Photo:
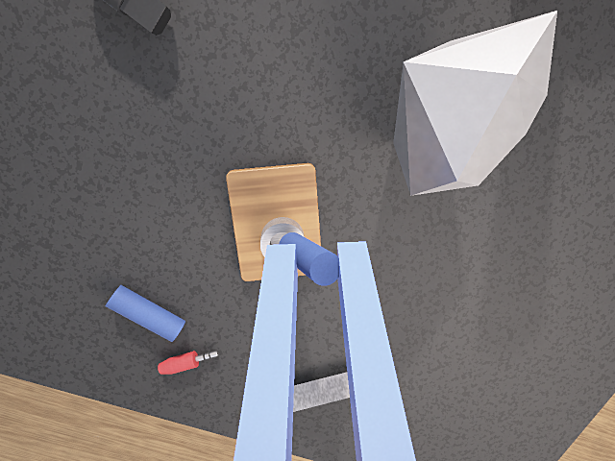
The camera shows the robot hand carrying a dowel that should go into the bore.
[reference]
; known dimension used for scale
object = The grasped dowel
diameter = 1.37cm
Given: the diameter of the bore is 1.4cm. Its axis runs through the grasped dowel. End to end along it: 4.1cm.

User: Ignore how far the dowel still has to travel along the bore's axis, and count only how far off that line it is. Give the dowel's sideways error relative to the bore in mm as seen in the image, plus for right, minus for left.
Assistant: +4.4 mm

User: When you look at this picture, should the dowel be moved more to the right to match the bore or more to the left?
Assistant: left

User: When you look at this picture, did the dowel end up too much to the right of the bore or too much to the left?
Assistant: right

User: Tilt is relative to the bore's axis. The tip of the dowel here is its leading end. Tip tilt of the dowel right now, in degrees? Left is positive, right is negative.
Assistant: +17°

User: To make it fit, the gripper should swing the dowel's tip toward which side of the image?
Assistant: Right

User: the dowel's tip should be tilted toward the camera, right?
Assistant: yes

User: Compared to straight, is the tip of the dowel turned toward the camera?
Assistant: No

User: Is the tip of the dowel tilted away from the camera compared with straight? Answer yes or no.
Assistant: yes

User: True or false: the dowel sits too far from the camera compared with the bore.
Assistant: False
